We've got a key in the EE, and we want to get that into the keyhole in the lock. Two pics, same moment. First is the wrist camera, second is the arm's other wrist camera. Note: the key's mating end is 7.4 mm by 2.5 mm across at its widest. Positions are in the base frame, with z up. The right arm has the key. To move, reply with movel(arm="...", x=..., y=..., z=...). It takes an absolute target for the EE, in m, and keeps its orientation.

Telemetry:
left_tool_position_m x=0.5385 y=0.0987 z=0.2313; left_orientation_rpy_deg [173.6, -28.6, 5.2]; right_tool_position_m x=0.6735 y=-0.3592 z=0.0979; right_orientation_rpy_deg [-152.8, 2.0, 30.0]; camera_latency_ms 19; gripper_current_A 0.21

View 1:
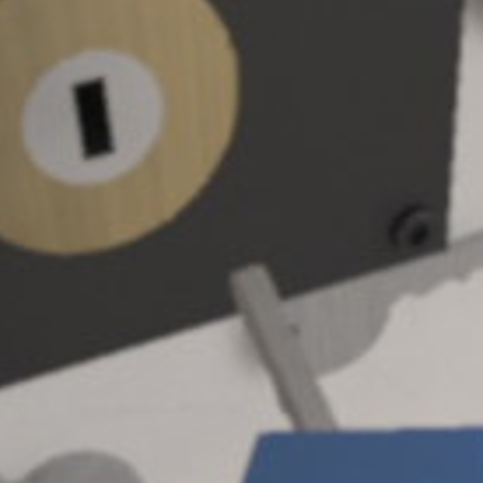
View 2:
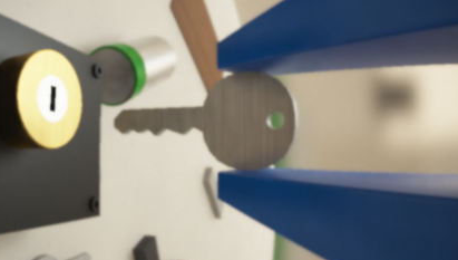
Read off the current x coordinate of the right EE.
0.6735
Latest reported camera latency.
19 ms
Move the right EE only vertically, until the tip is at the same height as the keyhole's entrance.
movel(arm="right", x=0.6735, y=-0.3592, z=0.0797)
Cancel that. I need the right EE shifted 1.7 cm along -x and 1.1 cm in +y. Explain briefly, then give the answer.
Now at x=0.6735 y=-0.3592 z=0.0979
Move by x=-0.0170 y=0.0110 z=0.0000
x: 0.6735 - 0.0170 = 0.6565
y: -0.3592 + 0.0110 = -0.3482
z: 0.0979 + 0.0000 = 0.0979
Answer: movel(arm="right", x=0.6565, y=-0.3482, z=0.0979)
